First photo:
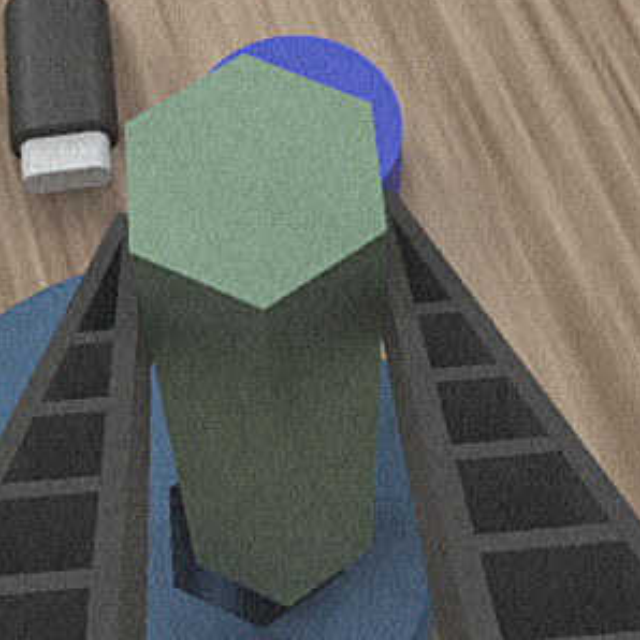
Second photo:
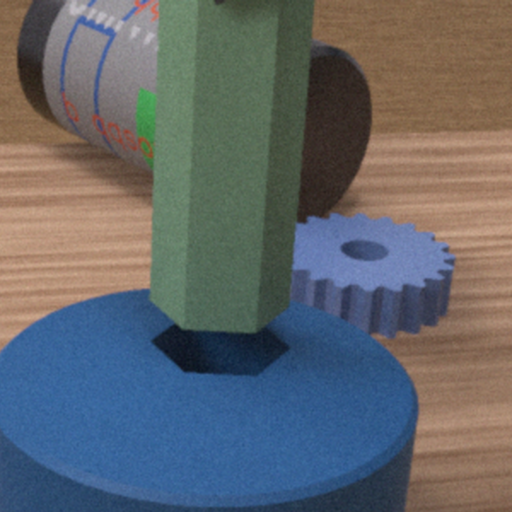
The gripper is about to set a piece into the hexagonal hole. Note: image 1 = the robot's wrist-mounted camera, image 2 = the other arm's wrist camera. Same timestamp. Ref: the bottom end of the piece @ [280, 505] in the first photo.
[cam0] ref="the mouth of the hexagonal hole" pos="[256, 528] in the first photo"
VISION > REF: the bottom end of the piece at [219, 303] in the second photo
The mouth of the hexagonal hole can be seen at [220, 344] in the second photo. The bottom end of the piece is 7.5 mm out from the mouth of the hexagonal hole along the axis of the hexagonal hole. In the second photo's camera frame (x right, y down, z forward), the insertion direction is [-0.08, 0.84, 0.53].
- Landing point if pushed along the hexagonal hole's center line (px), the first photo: [282, 522]
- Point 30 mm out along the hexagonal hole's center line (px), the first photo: [244, 457]
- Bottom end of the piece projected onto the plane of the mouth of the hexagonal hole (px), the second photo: [217, 335]
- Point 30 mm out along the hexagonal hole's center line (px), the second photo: [228, 211]
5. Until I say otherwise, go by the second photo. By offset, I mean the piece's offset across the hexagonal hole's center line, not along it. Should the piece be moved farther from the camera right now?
No
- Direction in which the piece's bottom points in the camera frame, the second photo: [-0.08, 0.85, 0.52]
